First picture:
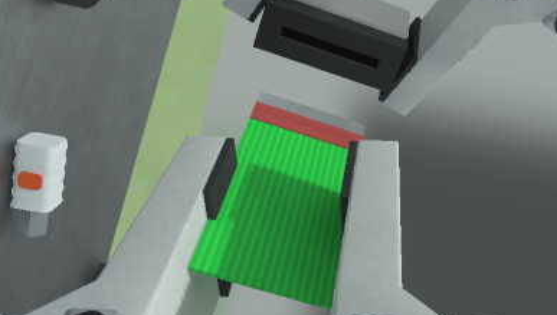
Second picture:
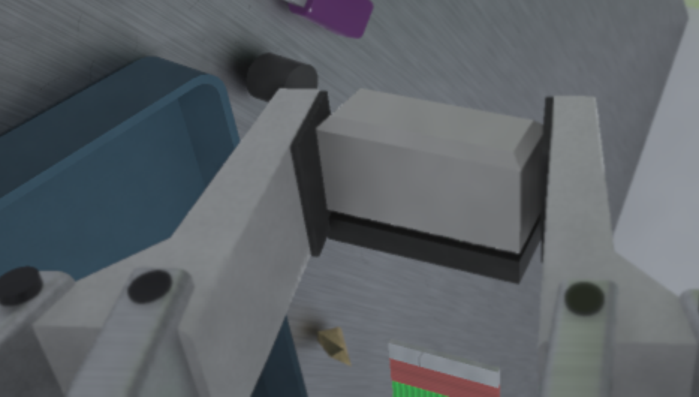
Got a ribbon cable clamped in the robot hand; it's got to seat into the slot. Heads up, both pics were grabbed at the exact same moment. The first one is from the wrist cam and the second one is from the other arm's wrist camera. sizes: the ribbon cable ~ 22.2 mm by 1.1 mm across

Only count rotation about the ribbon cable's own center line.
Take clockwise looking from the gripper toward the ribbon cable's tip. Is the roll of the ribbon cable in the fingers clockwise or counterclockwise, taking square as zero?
Clockwise
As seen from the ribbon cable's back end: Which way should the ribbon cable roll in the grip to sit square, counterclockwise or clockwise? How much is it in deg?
Counterclockwise, 20 degrees
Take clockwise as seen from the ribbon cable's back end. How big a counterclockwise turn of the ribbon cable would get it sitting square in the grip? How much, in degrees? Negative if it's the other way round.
+20
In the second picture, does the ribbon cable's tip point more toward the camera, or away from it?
Toward
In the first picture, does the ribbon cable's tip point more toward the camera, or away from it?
Away
